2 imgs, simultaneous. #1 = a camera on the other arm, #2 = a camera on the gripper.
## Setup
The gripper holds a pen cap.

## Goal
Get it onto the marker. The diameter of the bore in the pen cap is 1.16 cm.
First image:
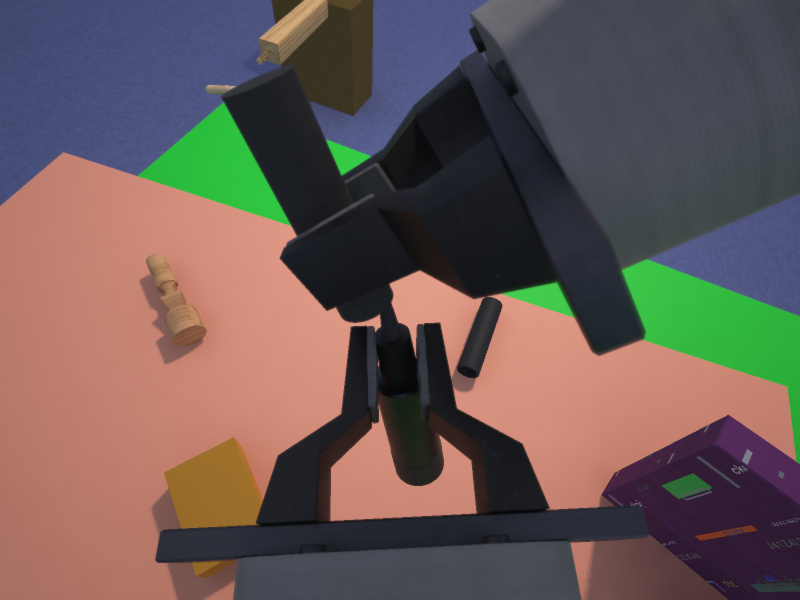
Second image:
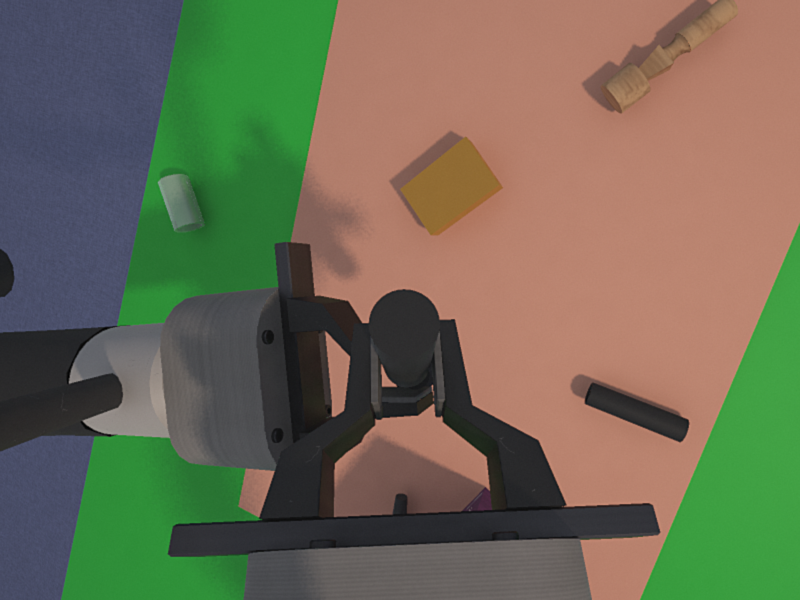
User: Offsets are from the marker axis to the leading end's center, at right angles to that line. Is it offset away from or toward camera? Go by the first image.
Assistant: Toward
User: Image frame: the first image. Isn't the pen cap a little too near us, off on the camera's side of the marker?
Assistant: Yes
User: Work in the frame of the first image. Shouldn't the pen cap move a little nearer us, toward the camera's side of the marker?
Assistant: No
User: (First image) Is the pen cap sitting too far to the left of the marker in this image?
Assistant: Yes
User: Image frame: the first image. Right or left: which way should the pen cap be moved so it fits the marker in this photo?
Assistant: right
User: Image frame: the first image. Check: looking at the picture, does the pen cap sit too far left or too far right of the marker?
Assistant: Too far left
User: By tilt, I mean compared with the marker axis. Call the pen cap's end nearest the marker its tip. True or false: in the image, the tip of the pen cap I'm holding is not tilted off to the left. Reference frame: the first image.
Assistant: True
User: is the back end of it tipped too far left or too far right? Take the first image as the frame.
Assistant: left
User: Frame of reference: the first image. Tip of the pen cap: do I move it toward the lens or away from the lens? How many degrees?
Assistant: Away from the lens, 2.0°
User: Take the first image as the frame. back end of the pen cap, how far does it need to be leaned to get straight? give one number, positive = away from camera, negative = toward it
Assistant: -2.0°
